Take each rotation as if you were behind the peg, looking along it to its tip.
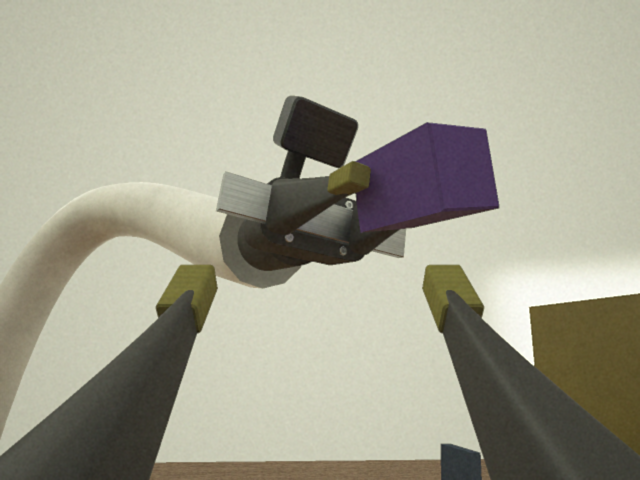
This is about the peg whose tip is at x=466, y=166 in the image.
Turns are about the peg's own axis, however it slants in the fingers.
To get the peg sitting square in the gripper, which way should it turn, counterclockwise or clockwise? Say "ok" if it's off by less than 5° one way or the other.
Counterclockwise
